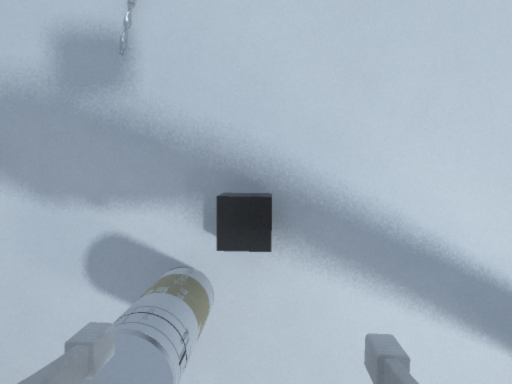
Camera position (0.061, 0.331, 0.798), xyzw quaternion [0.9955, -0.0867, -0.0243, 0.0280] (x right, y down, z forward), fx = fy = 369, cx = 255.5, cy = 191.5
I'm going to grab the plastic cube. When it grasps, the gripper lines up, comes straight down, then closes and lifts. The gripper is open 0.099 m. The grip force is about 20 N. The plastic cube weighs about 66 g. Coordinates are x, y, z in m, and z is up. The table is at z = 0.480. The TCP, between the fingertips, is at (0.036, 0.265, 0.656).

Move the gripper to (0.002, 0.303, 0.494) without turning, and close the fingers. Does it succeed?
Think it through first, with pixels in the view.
Open fingertips: (148, 213) and (266, 217)
Their height above the table: 0.014 m
Way in: a finger hits the plastic cube at (267, 230).
Answer: No
